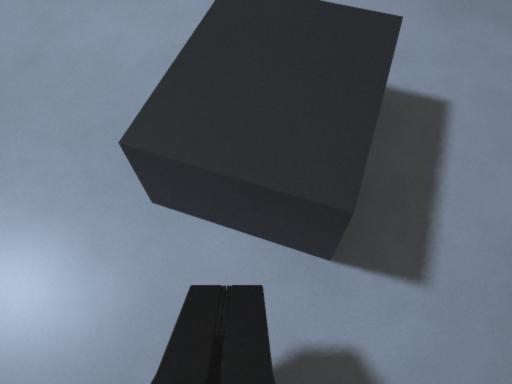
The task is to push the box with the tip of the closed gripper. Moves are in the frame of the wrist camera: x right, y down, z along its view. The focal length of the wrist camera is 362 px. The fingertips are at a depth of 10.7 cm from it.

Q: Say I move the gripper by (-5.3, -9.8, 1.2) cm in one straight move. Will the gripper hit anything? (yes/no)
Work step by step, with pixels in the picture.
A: Path of the gripper's tip: (228, 317) to (69, 6)
Height above the table: 3.3 cm to 7.2 cm
Nothing is in the way.
Answer: no

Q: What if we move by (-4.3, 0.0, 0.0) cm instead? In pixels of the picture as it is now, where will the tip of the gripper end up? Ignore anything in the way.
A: (83, 317)

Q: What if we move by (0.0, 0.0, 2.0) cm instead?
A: (232, 298)

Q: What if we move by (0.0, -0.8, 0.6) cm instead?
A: (229, 284)

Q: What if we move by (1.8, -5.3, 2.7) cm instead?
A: (283, 150)

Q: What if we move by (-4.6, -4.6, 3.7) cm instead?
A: (119, 170)
